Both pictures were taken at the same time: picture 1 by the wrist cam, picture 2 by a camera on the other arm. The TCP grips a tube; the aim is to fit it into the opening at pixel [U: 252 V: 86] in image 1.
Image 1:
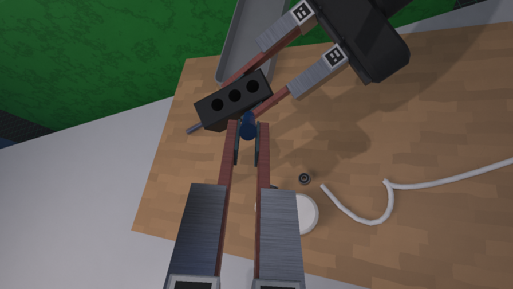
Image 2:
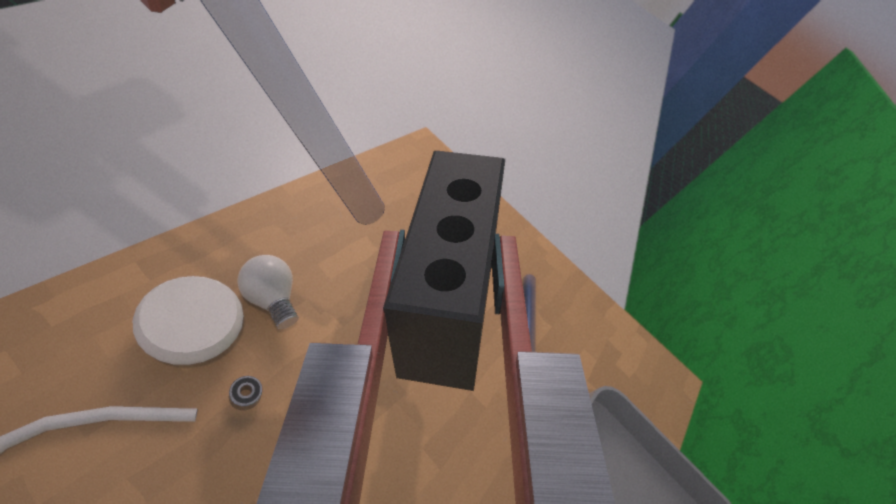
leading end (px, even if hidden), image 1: (249,116)
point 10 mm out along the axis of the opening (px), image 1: (250,83)
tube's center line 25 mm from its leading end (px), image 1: (249,119)
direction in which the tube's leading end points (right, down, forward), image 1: [-0.02, -0.21, 0.98]
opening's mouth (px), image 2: (445,274)
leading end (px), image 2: (370,213)
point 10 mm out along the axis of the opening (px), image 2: (445,253)
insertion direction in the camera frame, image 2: [-0.01, 0.65, 0.76]
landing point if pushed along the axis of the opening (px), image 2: (374,230)
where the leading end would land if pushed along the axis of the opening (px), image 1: (251,117)

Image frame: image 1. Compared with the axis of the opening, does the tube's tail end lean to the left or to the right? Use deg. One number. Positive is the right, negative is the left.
12

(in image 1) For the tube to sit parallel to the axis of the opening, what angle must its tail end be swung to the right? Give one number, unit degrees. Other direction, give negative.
-12

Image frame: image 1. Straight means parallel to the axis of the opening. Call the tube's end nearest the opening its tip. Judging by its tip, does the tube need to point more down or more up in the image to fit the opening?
down

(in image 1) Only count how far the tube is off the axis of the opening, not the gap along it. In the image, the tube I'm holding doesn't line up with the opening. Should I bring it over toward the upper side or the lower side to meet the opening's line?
upper

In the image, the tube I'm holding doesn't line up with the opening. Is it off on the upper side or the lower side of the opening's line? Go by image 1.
lower

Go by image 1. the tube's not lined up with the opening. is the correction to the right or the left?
to the right

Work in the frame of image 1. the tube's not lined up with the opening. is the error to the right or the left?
to the left

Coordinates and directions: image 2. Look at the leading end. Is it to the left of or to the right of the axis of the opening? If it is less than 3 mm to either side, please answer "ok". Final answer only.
left

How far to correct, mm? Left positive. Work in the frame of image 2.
-20.9 mm
